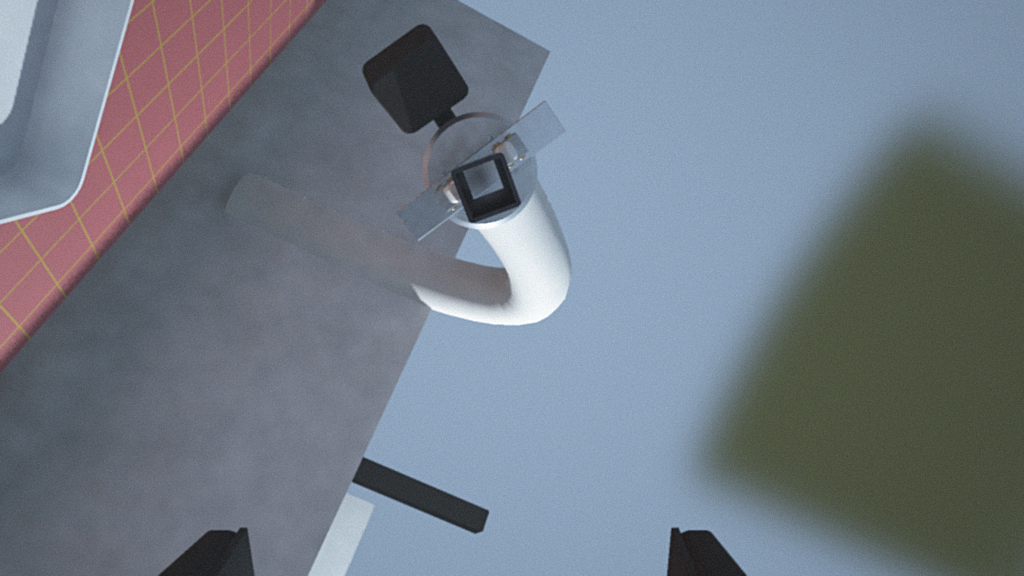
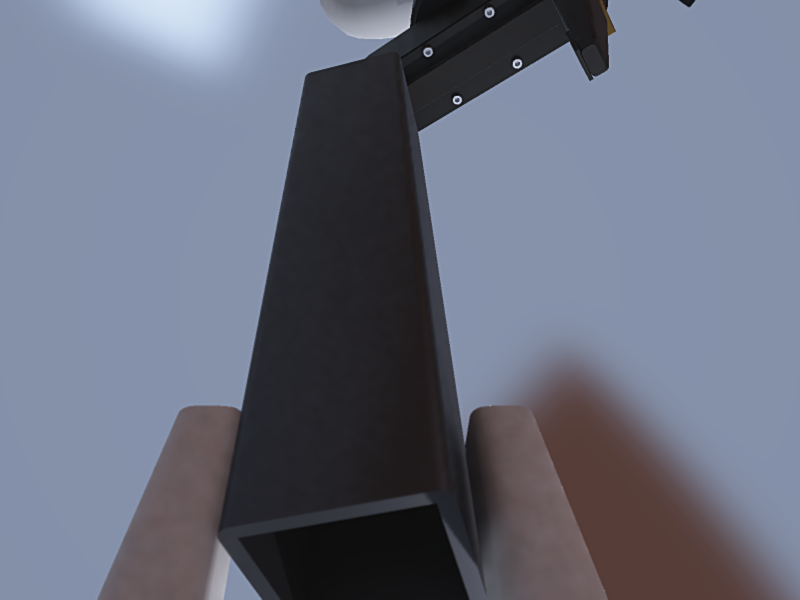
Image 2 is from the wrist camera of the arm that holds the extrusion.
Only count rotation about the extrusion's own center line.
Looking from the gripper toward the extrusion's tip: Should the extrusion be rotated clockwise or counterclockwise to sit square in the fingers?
clockwise
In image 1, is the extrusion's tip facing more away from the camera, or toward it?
toward
